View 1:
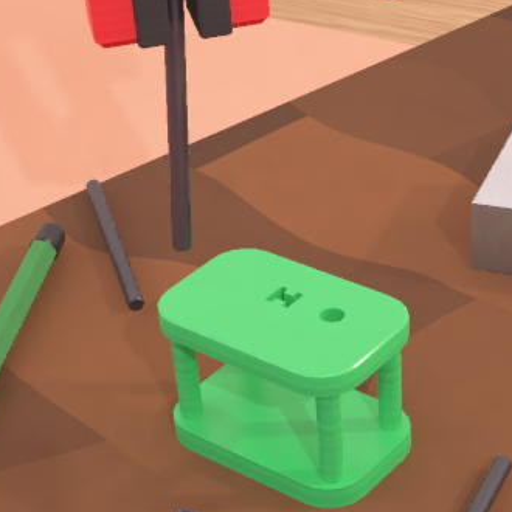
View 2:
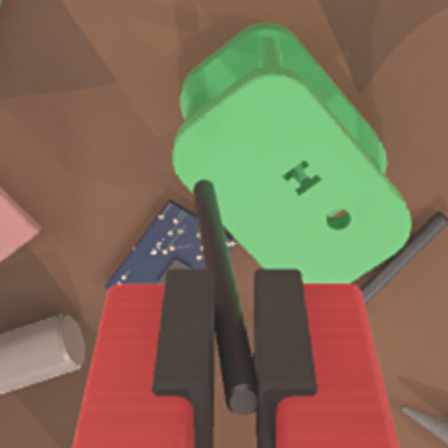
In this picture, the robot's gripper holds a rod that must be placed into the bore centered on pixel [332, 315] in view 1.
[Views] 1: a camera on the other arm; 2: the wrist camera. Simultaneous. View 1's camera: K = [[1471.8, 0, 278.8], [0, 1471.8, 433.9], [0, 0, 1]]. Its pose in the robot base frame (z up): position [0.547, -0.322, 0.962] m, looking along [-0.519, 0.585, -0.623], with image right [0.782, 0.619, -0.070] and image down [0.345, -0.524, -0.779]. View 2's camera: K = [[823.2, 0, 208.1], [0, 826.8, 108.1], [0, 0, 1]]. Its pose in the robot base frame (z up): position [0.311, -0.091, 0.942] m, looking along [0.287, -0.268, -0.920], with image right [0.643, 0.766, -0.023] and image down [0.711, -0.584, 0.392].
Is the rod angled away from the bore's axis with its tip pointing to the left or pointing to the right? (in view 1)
left
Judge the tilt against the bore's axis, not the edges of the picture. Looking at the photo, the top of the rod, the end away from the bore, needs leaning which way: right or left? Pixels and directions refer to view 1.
left
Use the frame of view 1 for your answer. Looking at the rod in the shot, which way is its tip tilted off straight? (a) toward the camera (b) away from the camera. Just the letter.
a
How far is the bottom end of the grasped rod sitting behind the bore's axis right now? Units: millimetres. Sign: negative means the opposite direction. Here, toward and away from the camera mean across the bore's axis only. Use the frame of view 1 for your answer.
9.8
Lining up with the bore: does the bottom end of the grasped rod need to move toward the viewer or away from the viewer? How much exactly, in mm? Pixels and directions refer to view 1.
9.8 mm toward
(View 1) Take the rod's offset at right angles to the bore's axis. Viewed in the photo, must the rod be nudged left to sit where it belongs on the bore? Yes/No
No
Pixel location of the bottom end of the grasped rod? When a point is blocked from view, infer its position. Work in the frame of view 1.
(182, 248)
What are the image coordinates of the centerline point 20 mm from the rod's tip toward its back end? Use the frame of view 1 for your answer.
(178, 153)
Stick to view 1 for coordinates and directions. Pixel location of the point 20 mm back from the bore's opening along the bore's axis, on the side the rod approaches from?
(327, 229)
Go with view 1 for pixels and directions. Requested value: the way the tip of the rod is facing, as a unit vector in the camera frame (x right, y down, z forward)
[0.00, 0.86, 0.50]
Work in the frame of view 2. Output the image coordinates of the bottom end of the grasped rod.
(203, 188)
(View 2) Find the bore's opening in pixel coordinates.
(338, 219)
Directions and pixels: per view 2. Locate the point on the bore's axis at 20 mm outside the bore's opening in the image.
(351, 276)
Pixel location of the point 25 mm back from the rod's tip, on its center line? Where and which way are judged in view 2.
(214, 247)
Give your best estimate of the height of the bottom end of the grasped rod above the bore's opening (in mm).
12.9
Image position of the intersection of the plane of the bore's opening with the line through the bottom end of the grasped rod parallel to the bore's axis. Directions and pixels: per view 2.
(205, 157)
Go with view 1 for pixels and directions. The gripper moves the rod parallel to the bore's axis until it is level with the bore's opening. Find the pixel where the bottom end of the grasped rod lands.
(189, 301)
